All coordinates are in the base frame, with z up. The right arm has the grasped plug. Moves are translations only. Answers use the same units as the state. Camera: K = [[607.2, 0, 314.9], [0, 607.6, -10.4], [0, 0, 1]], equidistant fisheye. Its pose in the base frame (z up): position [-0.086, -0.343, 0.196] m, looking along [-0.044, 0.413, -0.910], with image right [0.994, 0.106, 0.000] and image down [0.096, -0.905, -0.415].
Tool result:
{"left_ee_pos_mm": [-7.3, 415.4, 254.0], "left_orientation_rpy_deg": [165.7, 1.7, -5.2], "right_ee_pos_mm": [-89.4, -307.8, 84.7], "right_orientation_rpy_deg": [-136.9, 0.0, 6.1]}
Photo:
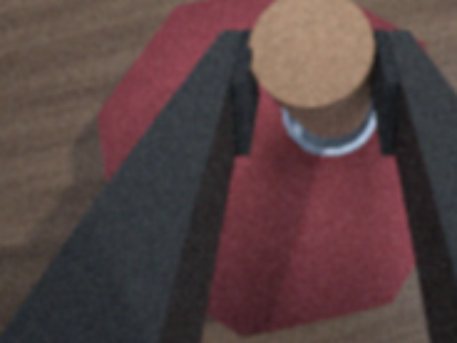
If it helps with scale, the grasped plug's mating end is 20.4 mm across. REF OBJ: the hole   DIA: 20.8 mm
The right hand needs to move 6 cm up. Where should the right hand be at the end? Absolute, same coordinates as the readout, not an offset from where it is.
[-89.4, -307.8, 144.7]
